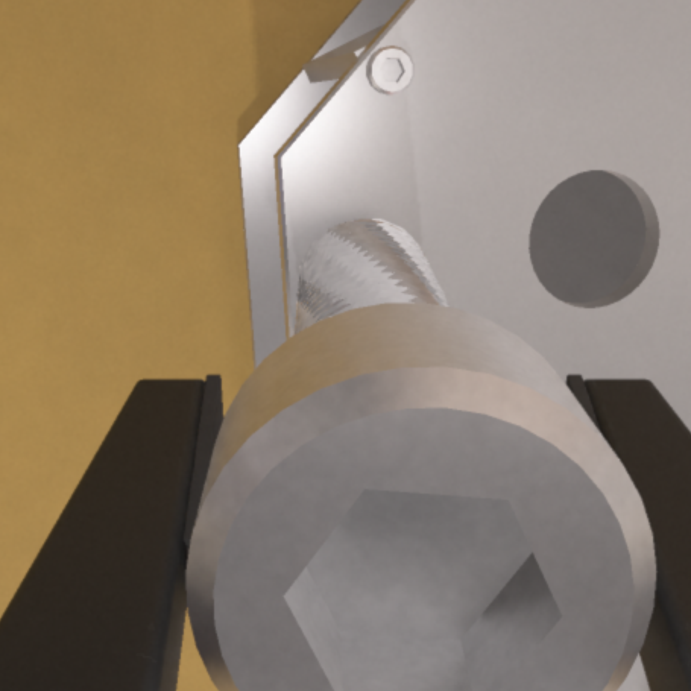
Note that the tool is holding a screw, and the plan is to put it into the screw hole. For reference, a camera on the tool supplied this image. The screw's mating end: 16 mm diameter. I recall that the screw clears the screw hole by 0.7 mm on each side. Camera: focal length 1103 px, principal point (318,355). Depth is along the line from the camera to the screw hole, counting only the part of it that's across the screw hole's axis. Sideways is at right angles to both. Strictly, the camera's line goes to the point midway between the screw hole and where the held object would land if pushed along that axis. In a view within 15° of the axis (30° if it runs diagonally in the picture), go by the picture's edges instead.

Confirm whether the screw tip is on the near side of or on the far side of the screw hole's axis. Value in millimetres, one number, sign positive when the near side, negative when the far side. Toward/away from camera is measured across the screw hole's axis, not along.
+26.1
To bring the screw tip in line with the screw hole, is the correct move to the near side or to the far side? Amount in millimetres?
Far side, 26.1 mm
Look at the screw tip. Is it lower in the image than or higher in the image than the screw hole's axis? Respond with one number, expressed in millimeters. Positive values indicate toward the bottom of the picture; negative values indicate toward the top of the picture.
+15.5
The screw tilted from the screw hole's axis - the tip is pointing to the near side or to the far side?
Far side
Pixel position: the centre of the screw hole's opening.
(594,239)
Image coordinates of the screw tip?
(363,282)
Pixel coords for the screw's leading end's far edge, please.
(418,305)
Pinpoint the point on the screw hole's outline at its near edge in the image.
(535,214)
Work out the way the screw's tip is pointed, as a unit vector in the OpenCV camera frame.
[0.00, -0.28, 0.96]
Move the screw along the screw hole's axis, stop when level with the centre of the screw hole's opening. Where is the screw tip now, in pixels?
(359,279)
